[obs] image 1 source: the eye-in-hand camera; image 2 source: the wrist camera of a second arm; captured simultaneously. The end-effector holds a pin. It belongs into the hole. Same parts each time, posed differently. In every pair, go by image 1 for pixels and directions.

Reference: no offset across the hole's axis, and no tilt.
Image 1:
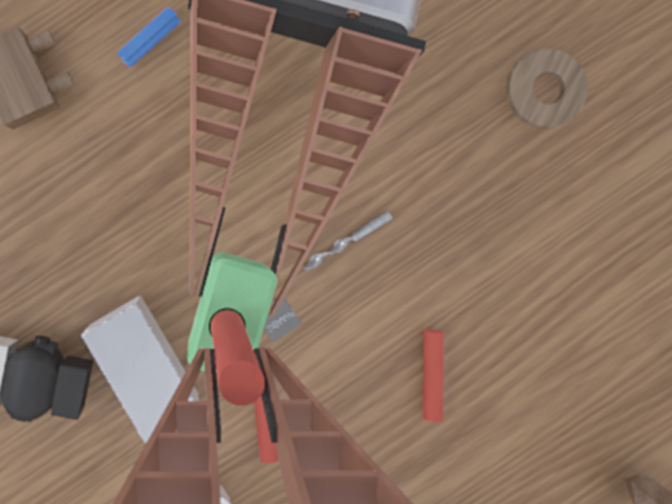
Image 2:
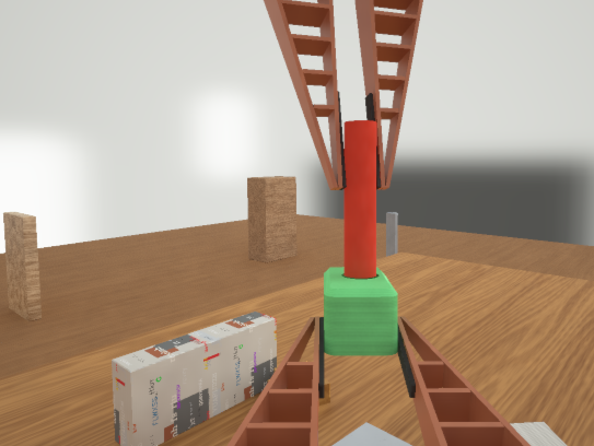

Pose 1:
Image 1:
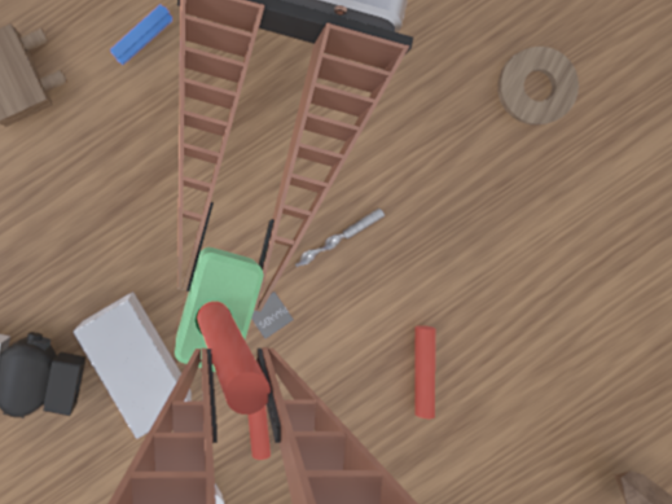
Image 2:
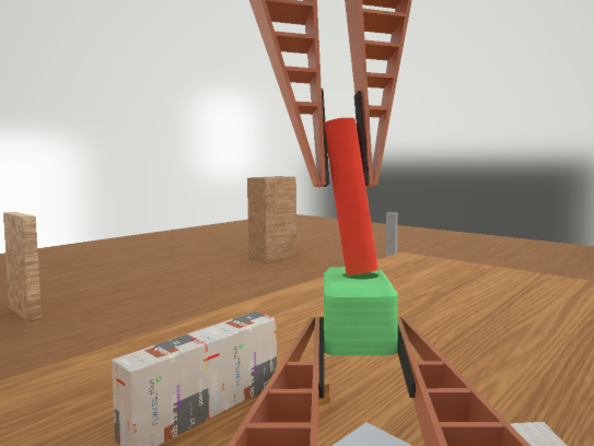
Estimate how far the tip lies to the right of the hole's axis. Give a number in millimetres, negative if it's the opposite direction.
-0.1
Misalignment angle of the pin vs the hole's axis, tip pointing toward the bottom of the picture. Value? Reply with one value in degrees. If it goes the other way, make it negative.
-7
